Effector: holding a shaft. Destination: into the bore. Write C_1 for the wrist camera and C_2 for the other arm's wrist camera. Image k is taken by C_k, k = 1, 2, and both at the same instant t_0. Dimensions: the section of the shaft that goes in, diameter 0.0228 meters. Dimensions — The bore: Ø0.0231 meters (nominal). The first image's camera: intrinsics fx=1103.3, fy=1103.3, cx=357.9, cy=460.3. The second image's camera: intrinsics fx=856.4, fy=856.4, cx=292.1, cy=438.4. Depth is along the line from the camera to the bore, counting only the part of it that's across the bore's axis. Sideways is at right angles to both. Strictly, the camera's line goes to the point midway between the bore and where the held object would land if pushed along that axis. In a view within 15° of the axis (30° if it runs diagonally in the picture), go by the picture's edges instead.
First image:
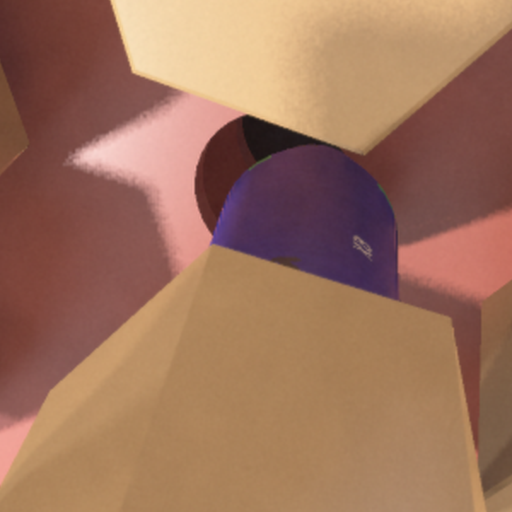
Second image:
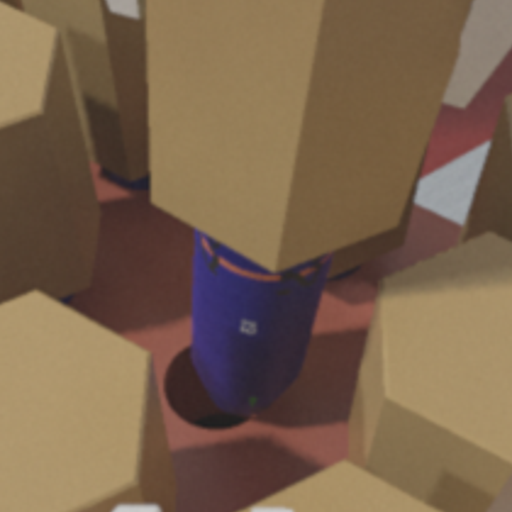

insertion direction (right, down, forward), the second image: [-0.04, 0.45, 0.89]
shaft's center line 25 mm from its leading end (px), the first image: [303, 271]
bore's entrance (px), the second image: [216, 383]
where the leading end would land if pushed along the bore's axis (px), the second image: [243, 388]
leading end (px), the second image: [242, 383]
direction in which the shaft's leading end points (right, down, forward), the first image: [0.02, -0.54, 0.84]
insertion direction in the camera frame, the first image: [0.10, -0.54, 0.84]
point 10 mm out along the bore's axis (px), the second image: [215, 358]

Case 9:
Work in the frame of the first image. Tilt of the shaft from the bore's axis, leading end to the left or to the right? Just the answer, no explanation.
left
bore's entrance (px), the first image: [275, 193]

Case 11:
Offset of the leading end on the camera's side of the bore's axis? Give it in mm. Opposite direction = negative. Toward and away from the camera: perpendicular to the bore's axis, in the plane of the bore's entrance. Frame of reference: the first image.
2.5

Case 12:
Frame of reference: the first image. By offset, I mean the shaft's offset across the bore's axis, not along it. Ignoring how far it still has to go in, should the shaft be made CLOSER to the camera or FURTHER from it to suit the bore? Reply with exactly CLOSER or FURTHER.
FURTHER
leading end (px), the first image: [314, 200]
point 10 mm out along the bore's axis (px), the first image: [262, 218]

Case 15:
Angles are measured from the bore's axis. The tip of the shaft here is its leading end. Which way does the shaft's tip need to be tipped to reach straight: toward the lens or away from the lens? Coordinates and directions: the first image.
Toward the lens, by 2°.

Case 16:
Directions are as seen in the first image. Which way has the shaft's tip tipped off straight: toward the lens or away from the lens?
Away from the lens, by 2°.
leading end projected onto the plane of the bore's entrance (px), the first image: [316, 195]
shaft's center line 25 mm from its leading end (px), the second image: [253, 318]

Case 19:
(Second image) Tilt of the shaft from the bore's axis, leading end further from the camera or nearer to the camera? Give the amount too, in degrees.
1° further
